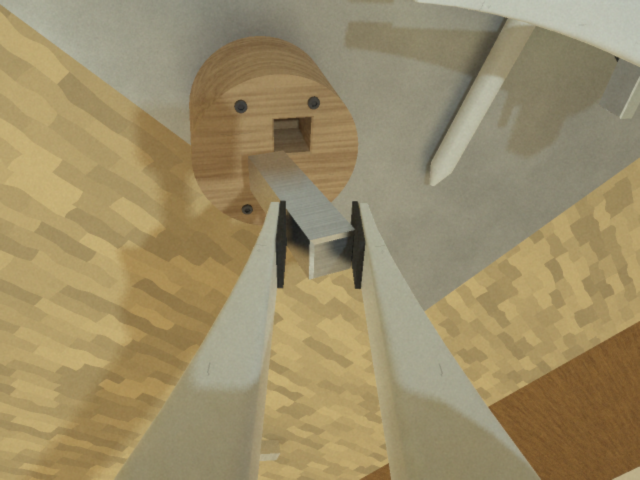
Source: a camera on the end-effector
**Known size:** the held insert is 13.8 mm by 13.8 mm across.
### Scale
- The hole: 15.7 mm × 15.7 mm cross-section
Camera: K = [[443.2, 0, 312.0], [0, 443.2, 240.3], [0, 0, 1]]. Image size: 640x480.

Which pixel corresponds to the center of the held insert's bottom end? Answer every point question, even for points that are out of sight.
(265, 169)
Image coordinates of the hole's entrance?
(292, 136)
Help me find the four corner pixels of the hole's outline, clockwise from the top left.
(273, 119), (311, 117), (310, 152), (274, 154)
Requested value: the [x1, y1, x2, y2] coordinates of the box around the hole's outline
[273, 117, 311, 154]
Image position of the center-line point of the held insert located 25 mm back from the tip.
(289, 200)
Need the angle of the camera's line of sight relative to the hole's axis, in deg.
28
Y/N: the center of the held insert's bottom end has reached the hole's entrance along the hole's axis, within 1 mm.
No
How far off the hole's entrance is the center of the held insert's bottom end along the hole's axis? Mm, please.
20.7 mm
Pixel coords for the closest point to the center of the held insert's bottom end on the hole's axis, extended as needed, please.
(303, 160)
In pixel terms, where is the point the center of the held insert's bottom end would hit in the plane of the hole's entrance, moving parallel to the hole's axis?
(258, 143)
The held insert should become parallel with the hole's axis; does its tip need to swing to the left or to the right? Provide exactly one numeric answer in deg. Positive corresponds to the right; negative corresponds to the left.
11
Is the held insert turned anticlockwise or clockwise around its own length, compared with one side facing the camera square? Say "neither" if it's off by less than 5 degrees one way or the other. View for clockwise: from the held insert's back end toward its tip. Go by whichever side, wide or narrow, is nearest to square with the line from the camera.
Clockwise
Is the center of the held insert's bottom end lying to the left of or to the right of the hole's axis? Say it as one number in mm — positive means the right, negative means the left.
-14.4
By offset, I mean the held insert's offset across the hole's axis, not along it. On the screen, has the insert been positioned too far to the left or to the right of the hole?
It has been positioned too far to the left.
